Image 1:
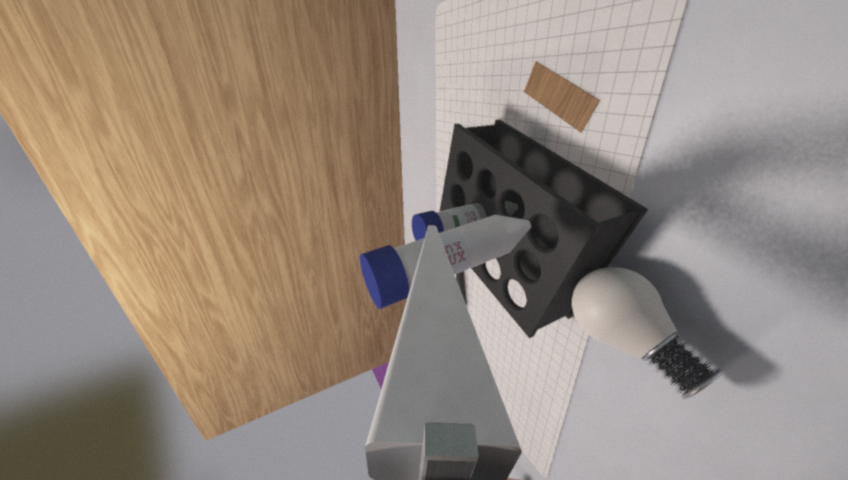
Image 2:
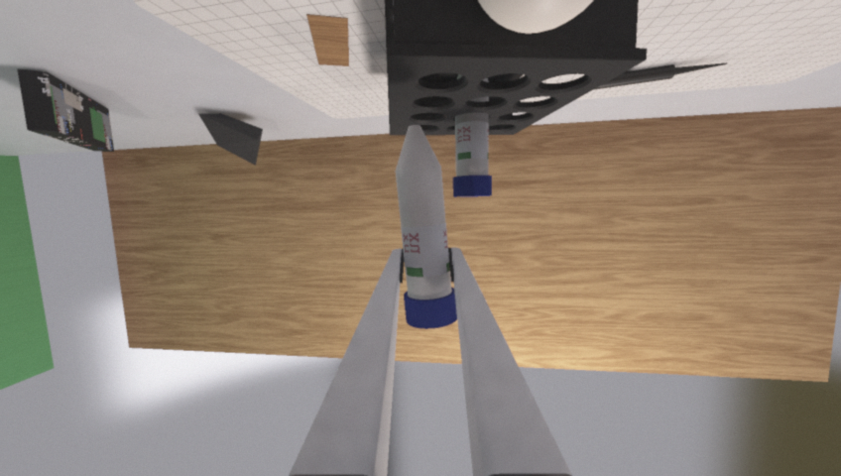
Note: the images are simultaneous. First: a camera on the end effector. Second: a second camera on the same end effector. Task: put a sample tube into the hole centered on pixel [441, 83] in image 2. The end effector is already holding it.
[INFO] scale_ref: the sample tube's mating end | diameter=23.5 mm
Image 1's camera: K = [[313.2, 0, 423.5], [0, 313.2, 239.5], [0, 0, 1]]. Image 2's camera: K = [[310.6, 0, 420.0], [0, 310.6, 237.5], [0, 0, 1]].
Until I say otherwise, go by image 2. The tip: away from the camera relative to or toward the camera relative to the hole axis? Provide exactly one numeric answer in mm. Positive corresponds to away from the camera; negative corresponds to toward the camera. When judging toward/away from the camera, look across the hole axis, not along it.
-4

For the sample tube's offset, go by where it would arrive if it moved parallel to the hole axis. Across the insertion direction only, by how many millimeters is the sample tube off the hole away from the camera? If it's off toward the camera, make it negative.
-4 mm

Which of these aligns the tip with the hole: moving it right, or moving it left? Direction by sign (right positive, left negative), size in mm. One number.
14

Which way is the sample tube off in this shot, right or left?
It's off to the left.

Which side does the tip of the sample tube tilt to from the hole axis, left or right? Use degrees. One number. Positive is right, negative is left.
-4

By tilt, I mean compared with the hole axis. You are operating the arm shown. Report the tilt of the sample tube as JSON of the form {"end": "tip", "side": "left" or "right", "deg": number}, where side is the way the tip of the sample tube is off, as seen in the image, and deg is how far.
{"end": "tip", "side": "left", "deg": 4}
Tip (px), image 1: (527, 224)
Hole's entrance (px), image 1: (541, 233)
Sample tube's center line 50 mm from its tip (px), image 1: (457, 249)
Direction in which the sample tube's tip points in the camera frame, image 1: [0.88, -0.29, 0.37]
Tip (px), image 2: (414, 126)
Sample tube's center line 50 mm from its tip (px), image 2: (423, 225)
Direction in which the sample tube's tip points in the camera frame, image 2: [-0.09, -0.99, -0.11]
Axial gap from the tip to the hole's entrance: 21 mm
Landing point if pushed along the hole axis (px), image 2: (413, 82)
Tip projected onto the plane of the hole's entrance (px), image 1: (552, 217)

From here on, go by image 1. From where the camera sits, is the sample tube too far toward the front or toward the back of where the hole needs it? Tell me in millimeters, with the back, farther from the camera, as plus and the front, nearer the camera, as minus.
-12 mm

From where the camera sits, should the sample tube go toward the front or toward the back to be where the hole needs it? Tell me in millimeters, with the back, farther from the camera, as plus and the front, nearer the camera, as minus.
+12 mm
